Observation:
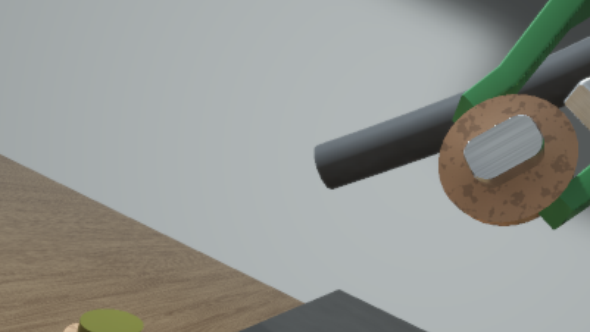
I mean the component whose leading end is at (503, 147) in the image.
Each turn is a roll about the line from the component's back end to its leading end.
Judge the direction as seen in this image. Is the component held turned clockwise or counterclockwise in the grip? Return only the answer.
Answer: Clockwise
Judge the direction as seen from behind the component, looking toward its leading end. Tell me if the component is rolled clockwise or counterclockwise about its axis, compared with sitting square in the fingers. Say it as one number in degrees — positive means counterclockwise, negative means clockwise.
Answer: +13
